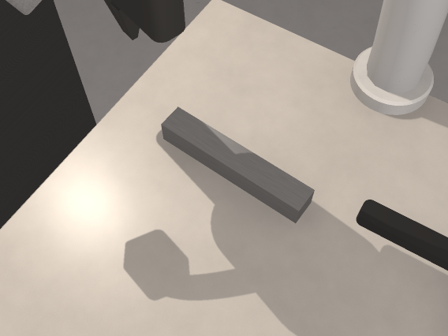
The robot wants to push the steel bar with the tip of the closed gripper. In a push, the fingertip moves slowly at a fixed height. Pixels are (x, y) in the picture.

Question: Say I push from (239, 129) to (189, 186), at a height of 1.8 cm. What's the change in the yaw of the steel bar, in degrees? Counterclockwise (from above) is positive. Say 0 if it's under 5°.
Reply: 44
